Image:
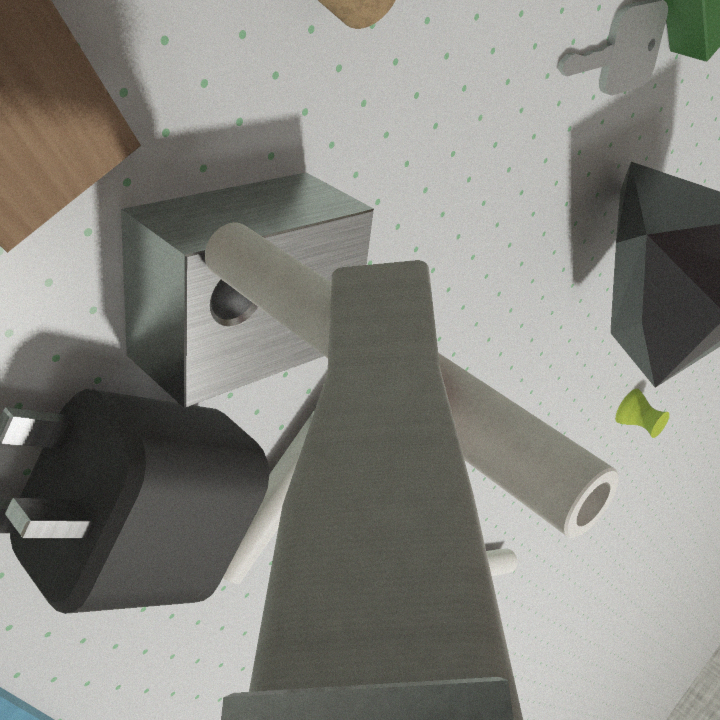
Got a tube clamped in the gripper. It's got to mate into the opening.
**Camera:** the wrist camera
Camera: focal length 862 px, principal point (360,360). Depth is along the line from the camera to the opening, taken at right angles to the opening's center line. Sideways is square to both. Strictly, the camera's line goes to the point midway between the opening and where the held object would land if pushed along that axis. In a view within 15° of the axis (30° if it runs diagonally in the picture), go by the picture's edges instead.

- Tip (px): (229,249)
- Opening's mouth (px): (237,296)
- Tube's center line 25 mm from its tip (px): (306,303)
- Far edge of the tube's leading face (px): (246,262)
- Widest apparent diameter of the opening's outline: 55 px
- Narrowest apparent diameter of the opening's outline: 40 px
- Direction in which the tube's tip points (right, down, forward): [-0.65, -0.47, 0.60]
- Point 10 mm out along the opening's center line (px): (266,317)
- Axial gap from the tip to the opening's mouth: 1.9 mm
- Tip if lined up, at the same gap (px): (242,300)
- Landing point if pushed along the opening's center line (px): (223,245)
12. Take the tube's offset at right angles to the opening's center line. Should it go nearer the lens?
No
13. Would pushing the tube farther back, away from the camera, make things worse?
No
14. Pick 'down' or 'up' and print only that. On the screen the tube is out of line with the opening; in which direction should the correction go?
down
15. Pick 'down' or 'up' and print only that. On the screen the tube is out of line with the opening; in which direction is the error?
up
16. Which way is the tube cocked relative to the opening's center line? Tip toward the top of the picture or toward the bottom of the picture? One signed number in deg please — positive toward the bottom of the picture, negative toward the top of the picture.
-1
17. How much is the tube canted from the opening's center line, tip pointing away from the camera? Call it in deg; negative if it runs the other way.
1
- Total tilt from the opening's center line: 1°
